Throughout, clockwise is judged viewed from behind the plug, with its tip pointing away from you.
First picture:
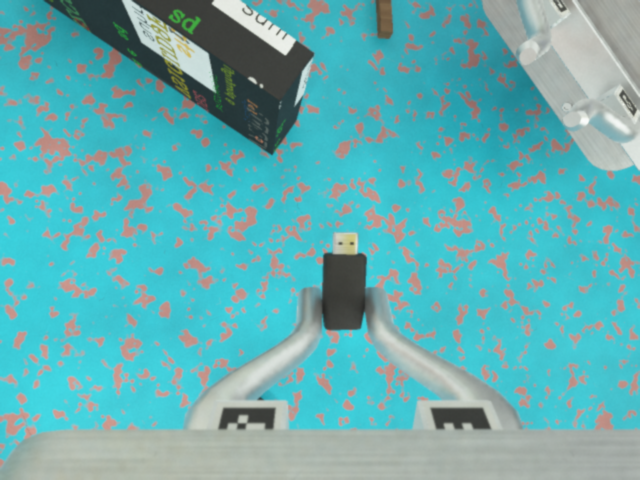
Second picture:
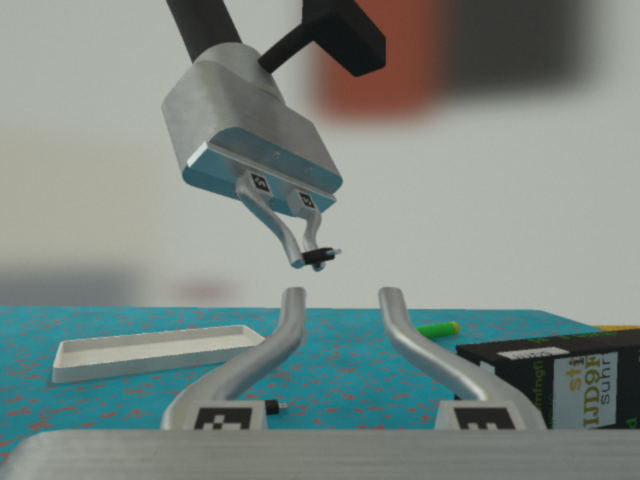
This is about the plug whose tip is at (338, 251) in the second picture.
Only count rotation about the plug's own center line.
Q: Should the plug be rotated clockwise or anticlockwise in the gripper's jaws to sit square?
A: anticlockwise
